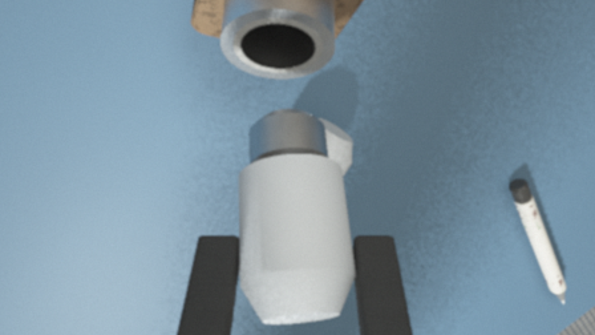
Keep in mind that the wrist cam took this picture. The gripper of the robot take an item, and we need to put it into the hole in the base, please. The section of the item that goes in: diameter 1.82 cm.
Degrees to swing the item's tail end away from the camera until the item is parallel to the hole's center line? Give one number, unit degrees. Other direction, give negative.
+1.0
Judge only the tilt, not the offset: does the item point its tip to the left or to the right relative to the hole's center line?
left
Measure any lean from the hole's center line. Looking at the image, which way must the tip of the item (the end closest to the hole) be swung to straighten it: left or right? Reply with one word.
right
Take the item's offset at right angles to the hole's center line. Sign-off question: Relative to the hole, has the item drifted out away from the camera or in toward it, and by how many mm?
Out away from the camera, 3.7 mm
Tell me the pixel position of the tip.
(286, 122)
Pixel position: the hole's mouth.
(278, 47)
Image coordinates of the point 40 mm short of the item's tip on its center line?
(299, 295)
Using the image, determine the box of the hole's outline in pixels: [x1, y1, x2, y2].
[240, 23, 315, 68]
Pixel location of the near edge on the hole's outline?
(278, 23)
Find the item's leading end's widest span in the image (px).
53 px
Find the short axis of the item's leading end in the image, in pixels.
25 px
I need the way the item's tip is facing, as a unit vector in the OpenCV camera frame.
[-0.10, -0.88, 0.47]
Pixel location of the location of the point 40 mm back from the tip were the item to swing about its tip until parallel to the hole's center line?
(282, 296)
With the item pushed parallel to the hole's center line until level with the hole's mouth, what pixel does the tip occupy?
(288, 56)
